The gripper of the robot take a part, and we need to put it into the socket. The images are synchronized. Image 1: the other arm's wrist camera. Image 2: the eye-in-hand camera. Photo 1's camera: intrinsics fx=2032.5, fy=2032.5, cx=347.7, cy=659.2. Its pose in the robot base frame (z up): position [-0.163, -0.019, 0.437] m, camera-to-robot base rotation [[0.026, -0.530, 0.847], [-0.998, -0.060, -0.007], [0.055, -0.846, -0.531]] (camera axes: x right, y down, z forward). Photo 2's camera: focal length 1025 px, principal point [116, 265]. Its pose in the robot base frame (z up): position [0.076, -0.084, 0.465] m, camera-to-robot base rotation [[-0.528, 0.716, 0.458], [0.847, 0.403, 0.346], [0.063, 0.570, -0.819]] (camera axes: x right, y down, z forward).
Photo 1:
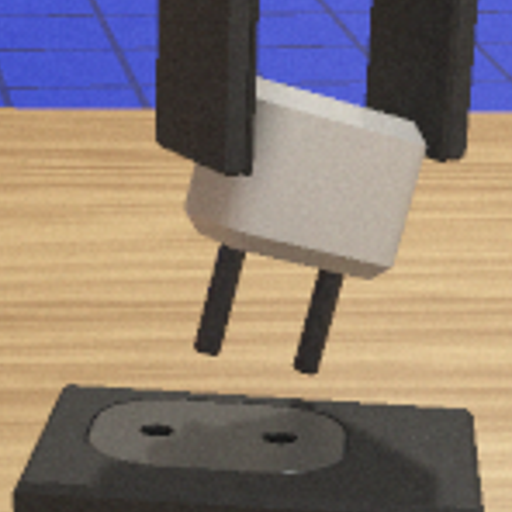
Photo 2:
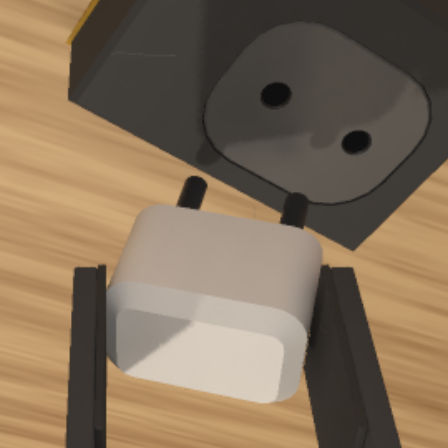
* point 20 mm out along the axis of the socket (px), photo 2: [334, 184]
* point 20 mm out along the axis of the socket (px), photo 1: [222, 308]
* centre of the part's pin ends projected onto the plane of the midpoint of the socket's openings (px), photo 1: [254, 402]
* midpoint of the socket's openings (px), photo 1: [218, 433]
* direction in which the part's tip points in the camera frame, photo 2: [0.27, -0.65, 0.71]
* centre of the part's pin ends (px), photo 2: [246, 191]
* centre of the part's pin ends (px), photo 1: [255, 362]
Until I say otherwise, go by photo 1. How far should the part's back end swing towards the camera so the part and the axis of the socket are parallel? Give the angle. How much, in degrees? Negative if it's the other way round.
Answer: +9
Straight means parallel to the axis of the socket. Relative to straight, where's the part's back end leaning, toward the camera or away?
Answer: It's leaning away from the camera.
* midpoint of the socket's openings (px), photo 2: [316, 119]
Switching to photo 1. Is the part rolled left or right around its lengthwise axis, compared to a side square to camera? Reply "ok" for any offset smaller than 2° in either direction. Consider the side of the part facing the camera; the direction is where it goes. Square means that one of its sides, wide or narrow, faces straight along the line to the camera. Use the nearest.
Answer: right
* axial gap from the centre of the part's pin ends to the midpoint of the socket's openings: 0.67 cm
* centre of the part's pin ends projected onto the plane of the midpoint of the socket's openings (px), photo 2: [243, 170]
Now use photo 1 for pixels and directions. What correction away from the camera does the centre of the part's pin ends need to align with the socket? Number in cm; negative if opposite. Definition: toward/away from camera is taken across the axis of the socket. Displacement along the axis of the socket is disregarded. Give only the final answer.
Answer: -1.61
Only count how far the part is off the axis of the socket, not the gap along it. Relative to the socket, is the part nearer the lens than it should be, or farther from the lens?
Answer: Farther
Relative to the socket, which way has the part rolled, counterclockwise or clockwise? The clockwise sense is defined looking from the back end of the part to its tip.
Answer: counterclockwise
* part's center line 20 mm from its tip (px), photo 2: [225, 261]
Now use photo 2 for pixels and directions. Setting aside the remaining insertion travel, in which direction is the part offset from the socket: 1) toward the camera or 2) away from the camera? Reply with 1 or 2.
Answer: 2
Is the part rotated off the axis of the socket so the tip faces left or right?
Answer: right
